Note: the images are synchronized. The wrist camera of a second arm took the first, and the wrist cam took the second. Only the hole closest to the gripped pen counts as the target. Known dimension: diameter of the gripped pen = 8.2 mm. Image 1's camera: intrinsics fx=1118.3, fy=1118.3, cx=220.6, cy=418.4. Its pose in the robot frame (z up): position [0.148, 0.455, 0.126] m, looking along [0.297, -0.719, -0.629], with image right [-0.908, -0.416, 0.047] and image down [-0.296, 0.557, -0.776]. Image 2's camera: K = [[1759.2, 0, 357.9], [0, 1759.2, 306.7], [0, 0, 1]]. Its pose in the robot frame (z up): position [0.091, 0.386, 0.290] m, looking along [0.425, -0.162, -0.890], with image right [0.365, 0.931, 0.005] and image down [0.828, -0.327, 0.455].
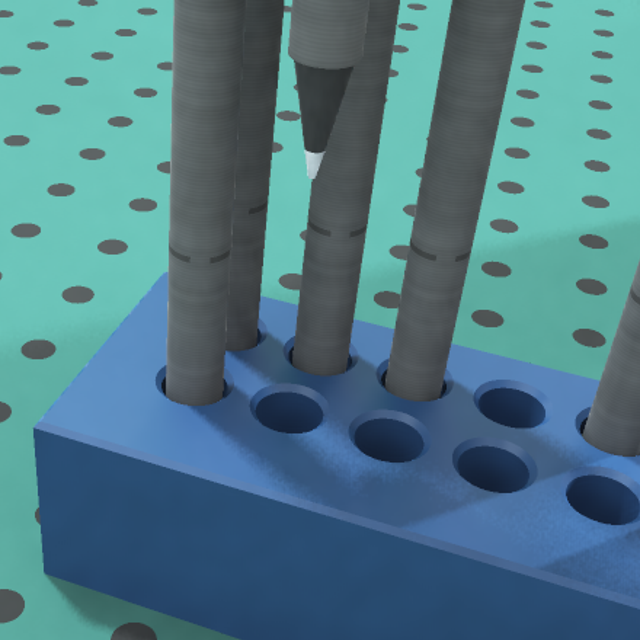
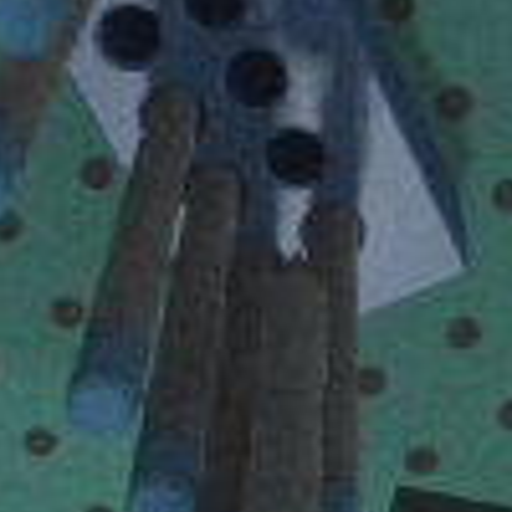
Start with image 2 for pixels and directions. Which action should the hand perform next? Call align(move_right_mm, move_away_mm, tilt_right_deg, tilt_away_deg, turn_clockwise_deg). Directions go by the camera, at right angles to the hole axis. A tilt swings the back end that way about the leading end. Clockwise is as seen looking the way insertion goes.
align(-1.5, 0.8, 0, 0, 0)
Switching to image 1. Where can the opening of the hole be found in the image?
(289, 407)
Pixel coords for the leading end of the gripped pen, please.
(311, 177)
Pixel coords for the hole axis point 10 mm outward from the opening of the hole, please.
(296, 349)
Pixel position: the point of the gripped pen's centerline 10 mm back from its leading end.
(320, 96)
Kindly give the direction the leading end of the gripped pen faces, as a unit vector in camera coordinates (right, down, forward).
[-0.05, 0.78, 0.63]
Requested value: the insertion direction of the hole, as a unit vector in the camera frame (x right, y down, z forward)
[-0.05, 0.78, 0.63]
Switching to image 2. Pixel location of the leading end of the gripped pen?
(298, 250)
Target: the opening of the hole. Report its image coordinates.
(294, 158)
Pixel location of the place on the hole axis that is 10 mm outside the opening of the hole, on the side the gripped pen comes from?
(292, 183)
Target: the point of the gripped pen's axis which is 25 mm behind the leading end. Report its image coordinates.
(293, 333)
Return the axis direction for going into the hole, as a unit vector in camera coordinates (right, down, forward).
[-0.01, -0.46, 0.89]
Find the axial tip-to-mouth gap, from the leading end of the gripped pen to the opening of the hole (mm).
35.9
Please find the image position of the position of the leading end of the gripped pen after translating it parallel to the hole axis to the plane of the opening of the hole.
(303, 154)
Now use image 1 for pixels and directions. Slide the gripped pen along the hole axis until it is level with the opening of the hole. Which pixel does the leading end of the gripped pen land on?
(286, 414)
